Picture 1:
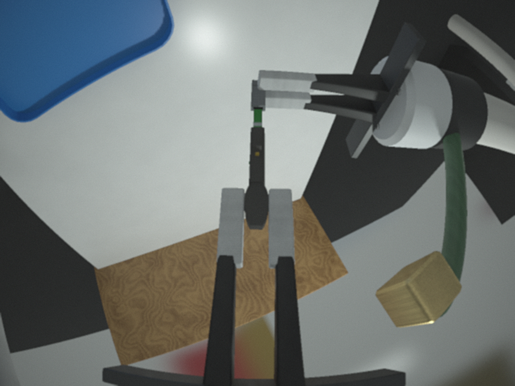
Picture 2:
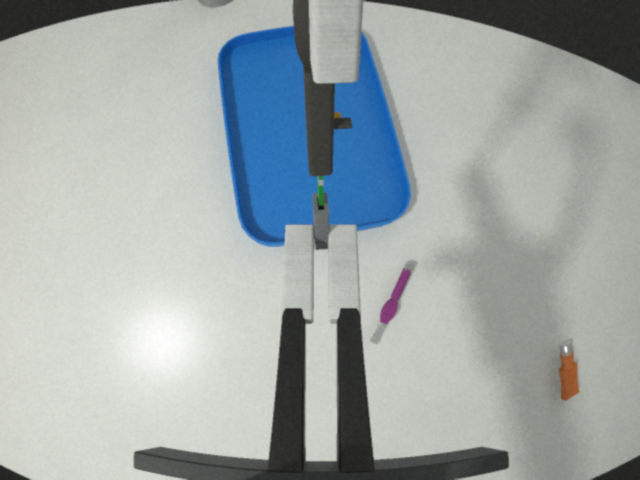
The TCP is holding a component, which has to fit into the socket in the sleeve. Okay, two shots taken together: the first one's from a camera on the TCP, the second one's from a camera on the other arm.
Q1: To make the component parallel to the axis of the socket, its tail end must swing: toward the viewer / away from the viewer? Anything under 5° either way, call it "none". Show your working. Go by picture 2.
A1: Tip at (320, 200)
30 mm back along its center line: (319, 127)
If it were straight, that would be at (319, 127)
The difference has a component of 0.0 px toward the viewer
At about 2.53 px/mm, that's 0.0 / 2.53 = 0.0 mm
Its tail end leans asin(0.0 / 30) = 0° that way
Answer: none
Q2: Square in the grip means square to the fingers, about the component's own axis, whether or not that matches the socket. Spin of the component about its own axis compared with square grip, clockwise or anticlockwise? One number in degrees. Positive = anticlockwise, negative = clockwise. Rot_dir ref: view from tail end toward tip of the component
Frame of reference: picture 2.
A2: 0
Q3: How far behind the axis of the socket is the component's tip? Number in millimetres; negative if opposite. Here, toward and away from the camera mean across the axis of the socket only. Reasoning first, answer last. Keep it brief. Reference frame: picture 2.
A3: Picture 2: tip at (320, 200), socket at (320, 203)
Picture 1: tip at (258, 110), socket at (258, 108)
Let g be the gap along the axis, d the offset away from picture 2's camera, and s the offset to the right in picture 2
s ≈ 0.0 mm
In picture 2 it looks 0.9 mm out along the axis: 0.61 g + 0.8 d = 0.9
In picture 1 it looks 0.0 mm across the axis (right is positive): -1.0 d + 0.08 s = 0.0
Solving: g = 1.5 mm, d = 0.0 mm
Answer: 0.0
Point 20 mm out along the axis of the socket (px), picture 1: (257, 135)
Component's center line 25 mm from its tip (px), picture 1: (257, 144)
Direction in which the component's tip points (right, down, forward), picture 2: [0.01, 0.52, 0.85]
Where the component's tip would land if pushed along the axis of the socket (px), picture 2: (320, 203)
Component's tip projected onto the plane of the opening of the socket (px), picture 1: (258, 108)
